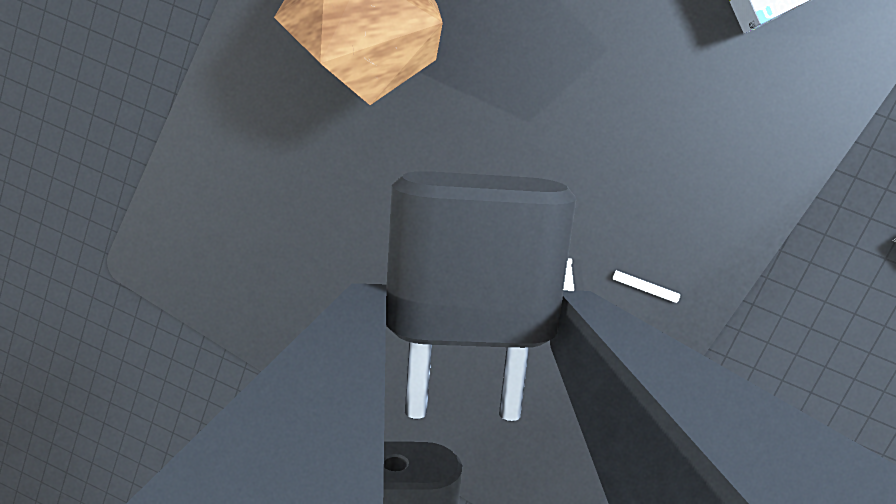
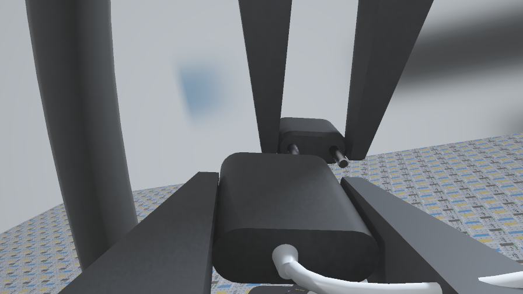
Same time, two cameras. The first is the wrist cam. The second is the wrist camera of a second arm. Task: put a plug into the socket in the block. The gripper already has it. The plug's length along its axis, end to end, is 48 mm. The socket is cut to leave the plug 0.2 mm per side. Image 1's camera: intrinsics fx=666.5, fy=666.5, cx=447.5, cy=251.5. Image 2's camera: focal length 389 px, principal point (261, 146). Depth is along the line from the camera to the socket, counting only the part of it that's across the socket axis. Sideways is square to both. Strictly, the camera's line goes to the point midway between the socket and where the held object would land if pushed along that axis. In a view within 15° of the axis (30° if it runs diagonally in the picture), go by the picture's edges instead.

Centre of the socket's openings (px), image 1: (348, 462)
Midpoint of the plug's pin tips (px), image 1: (462, 415)
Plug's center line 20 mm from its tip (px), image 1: (471, 324)
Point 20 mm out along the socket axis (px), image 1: (350, 374)
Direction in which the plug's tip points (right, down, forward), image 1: [-0.08, 0.95, 0.31]
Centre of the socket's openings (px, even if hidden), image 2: (267, 170)
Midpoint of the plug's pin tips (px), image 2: (320, 162)
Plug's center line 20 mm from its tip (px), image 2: (312, 147)
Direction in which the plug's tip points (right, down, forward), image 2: [0.05, 0.30, -0.95]
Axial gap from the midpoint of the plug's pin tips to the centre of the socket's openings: 11.2 mm
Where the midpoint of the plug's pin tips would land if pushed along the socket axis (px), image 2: (326, 173)
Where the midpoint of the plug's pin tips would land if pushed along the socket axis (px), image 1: (458, 462)
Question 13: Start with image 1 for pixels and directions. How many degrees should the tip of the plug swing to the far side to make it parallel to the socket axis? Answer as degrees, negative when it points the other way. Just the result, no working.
0
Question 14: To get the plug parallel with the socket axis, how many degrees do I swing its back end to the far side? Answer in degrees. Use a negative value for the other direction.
0
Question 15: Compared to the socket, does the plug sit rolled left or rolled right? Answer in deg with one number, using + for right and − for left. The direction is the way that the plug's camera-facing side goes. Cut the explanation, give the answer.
0
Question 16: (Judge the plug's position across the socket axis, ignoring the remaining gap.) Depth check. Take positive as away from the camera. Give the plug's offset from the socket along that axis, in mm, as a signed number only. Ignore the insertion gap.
+1.2
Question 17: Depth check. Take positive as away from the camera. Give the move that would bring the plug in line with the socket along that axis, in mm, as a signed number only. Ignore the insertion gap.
-1.2
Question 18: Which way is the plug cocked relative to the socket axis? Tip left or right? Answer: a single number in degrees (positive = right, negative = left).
0
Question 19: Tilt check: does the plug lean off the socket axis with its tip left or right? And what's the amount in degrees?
0°
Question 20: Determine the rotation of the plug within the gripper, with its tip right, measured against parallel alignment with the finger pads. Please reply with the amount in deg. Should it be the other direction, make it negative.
-1
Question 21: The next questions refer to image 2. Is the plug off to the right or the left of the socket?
It's off to the right.
